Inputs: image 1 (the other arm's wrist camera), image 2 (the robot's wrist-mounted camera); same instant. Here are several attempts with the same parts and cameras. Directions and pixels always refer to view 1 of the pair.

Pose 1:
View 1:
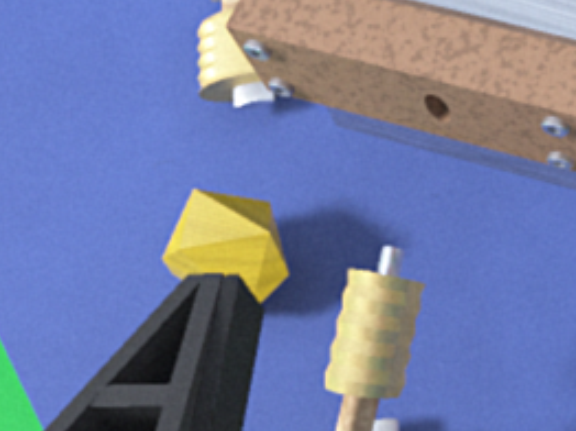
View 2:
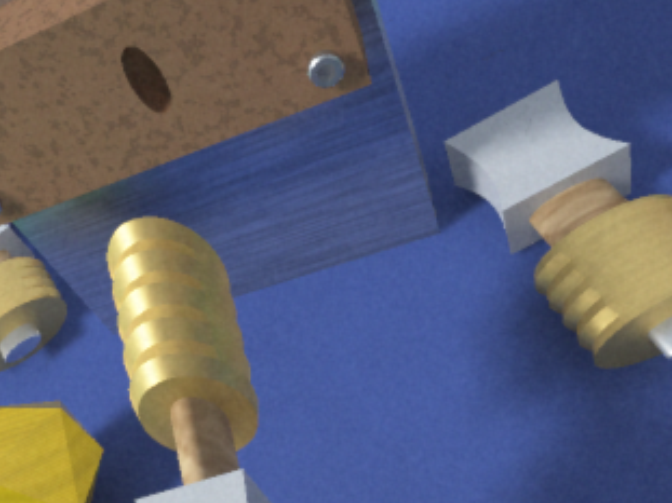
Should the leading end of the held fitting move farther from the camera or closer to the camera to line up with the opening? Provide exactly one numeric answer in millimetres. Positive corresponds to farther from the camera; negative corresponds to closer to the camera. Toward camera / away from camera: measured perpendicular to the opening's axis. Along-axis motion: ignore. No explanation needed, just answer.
-8.2
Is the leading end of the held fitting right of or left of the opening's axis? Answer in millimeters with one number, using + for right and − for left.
2.5

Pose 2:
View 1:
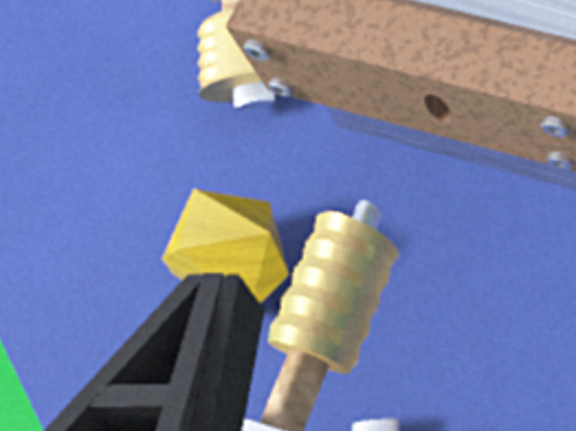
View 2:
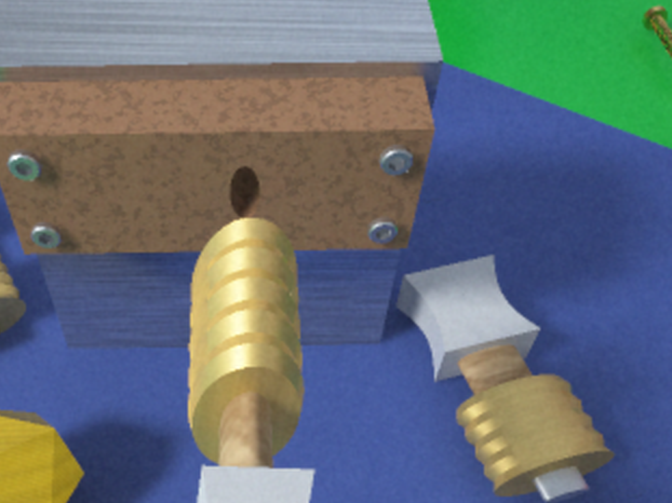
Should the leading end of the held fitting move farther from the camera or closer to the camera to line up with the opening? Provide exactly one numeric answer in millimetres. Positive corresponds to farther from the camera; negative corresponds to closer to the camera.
10.8
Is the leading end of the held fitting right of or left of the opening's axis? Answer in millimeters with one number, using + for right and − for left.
-4.3
